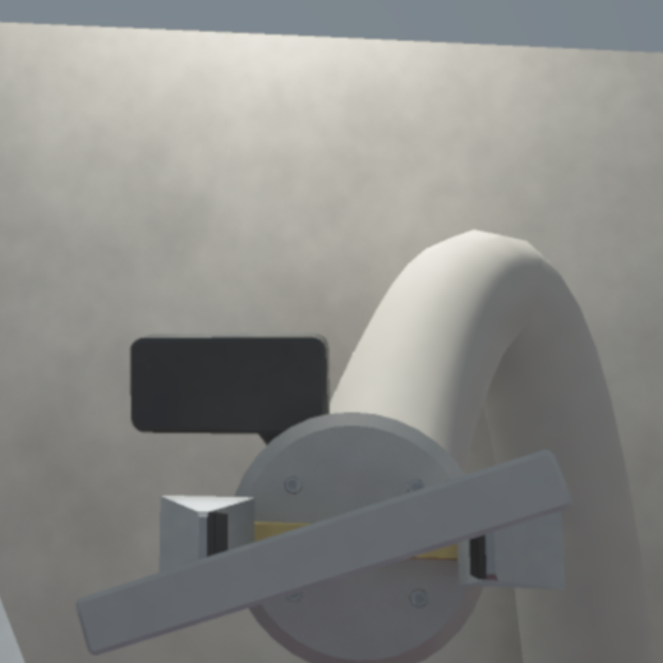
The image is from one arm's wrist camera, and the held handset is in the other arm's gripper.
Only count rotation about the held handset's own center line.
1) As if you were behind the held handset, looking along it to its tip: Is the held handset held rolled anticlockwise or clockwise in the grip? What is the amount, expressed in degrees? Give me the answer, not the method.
19 deg clockwise
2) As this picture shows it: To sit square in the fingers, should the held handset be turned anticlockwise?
no
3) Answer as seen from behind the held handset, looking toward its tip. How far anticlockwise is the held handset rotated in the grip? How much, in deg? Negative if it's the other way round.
-19
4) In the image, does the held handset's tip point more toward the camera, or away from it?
toward
